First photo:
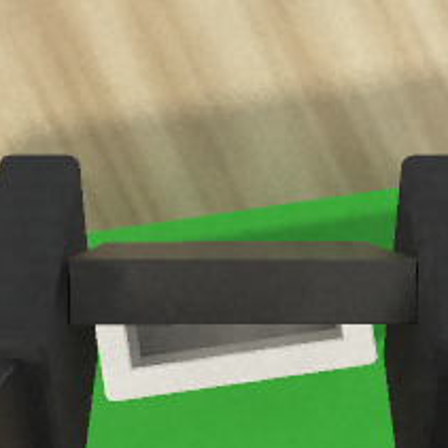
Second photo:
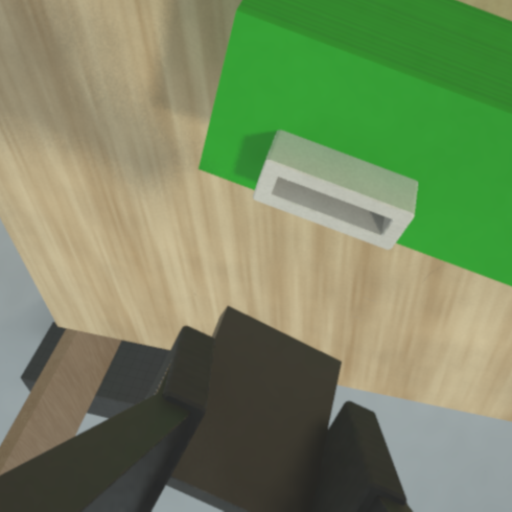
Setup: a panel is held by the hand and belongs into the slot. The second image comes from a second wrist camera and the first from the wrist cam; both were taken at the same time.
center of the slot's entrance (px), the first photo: [234, 329]
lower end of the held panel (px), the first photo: [235, 265]
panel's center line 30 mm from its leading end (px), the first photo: [241, 285]
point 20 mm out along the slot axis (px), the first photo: [232, 343]
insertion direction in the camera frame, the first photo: [0.00, -0.06, 1.00]
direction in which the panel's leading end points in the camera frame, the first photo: [-0.02, -0.08, 1.00]
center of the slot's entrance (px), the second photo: [330, 207]
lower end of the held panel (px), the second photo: [280, 338]
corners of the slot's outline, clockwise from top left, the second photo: [277, 177], [392, 220], [381, 236], [270, 195]
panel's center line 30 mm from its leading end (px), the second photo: [242, 466]
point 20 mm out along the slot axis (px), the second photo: [314, 268]
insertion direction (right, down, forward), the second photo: [0.26, -0.71, 0.65]
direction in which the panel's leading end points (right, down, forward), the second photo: [0.28, -0.69, 0.67]
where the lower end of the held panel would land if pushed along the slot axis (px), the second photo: [310, 228]
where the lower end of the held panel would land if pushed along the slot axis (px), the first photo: [237, 257]
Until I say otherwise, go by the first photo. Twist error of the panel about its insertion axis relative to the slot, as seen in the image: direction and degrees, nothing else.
clockwise 8.3°
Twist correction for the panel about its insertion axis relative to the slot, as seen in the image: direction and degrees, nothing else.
counterclockwise 8.3°
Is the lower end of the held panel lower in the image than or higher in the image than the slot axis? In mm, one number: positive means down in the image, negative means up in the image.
-10.1
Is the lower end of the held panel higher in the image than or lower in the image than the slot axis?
higher
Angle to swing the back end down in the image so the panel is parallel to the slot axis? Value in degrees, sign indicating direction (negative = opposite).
-1.3
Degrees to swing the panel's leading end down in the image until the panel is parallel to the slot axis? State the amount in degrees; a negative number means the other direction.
1.3
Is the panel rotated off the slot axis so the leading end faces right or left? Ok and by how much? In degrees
left, 1.5°
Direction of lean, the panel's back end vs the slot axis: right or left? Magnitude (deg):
right, 1.5°
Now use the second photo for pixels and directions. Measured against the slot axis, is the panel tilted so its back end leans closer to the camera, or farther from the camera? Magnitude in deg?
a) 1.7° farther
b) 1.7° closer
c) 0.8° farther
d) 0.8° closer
b
